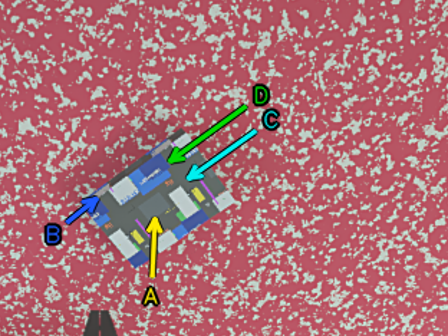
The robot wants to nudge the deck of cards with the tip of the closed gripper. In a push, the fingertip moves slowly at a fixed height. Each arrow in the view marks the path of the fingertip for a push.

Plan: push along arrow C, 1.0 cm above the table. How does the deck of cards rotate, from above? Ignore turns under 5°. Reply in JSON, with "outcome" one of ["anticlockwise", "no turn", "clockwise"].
{"outcome": "no turn"}
